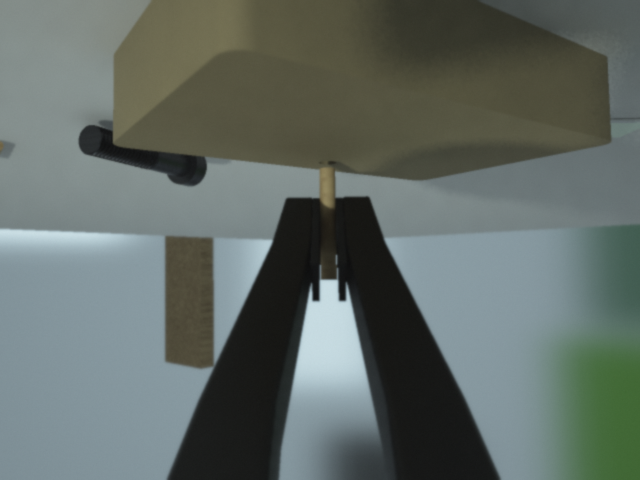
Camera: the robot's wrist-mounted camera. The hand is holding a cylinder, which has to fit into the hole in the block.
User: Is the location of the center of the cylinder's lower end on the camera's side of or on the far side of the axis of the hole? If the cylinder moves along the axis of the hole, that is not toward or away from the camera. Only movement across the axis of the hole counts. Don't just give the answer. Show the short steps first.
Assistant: Tip at (327, 169), hole at (327, 162)
Gap along the axis ≈ 2.6 mm
Pushed straight in, it lands at (327, 159)
Its miss has a component of 3.4 px towards the camera
Scale that way ≈ 0.74 px/mm
Offset = 3.4 / 0.74 = 4.6 mm
=> camera's side
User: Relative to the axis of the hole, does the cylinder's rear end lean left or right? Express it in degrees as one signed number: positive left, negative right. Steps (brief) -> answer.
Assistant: Tip at (327, 169)
20 mm back along its center line: (328, 243)
If it were straight, that would be at (328, 243)
The difference has a component of 0.0 px left
At about 3.75 px/mm, that's 0.0 / 3.75 = 0.0 mm
Its rear end leans asin(0.0 / 20) = 0° that way
=> 0
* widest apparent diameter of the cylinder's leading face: 16 px
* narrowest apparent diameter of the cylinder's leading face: 3 px
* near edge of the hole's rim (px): (327, 160)
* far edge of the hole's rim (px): (327, 164)
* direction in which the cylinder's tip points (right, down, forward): [-0.01, -1.00, 0.06]
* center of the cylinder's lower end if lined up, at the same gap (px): (327, 172)
